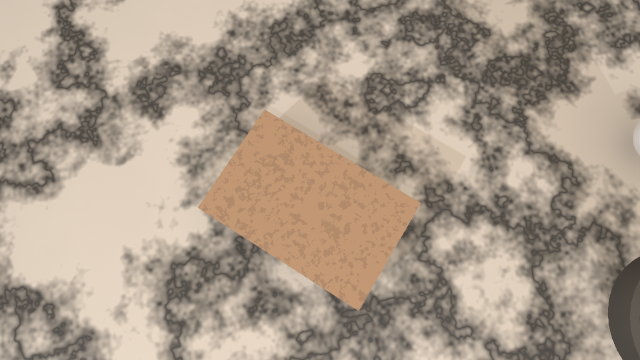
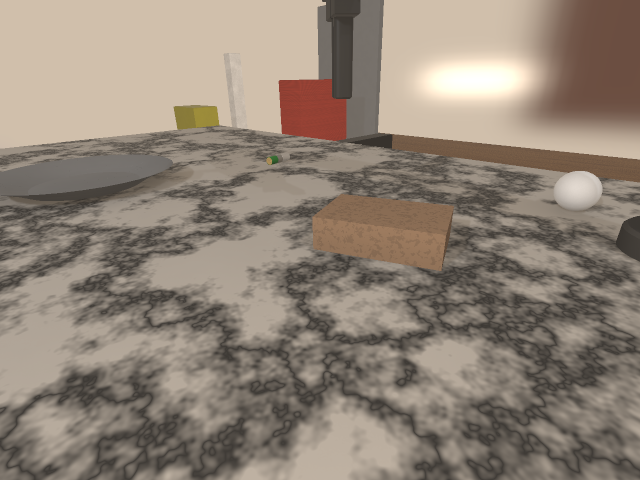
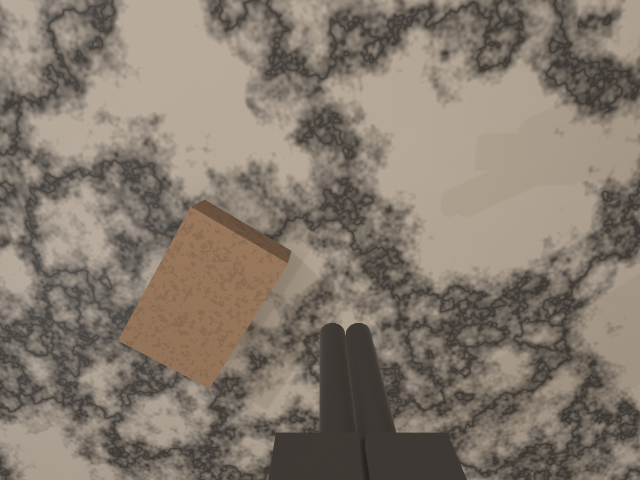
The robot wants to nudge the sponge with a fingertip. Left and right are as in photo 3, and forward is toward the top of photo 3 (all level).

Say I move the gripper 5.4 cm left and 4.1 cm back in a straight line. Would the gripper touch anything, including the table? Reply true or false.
false
